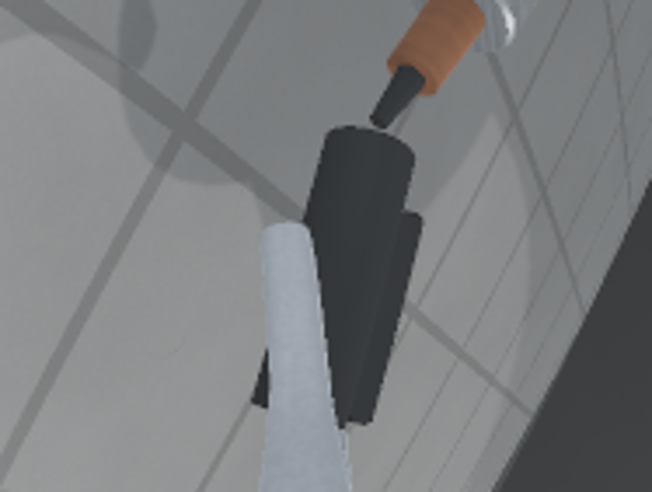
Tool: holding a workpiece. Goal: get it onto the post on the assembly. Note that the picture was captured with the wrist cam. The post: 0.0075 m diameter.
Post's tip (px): (378, 122)
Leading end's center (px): (371, 145)
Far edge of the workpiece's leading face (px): (360, 158)
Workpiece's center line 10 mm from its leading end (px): (348, 232)
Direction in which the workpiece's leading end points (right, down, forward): [0.28, -0.95, 0.11]
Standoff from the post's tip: 4.2 mm
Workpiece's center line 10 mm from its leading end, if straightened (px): (320, 216)
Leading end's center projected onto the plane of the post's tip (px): (391, 117)
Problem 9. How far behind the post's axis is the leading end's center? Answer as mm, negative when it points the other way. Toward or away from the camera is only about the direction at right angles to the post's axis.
-2.9
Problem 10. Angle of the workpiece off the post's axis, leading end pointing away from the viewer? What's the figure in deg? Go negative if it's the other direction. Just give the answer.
-3
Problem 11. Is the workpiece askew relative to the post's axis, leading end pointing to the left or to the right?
Left
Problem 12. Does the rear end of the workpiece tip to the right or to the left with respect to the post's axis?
Right
